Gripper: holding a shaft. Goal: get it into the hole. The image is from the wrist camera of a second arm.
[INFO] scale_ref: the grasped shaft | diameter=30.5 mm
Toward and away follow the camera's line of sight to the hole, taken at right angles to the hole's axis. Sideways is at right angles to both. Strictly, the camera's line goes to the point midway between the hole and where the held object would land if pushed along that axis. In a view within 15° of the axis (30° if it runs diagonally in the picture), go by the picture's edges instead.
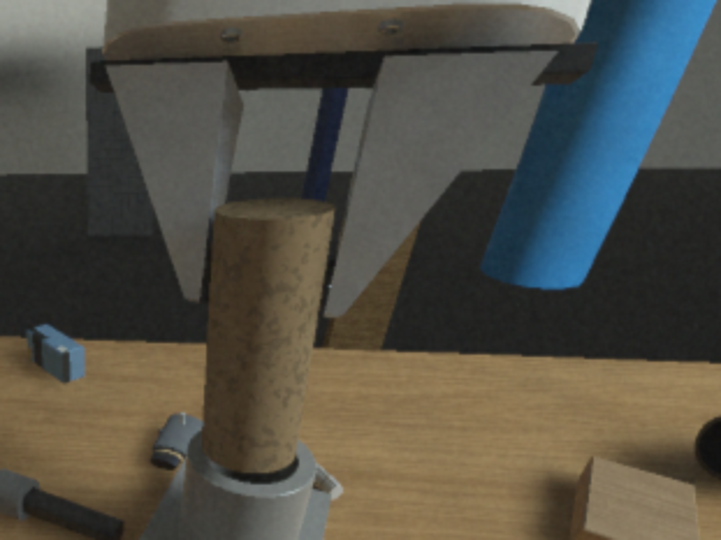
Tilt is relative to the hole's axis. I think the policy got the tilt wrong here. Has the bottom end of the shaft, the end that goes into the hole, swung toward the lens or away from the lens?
toward
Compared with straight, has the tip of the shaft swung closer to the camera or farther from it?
closer
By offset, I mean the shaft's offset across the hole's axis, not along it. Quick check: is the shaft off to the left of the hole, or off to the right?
It's off to the left.
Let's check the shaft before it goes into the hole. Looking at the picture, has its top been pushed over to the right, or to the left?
Left
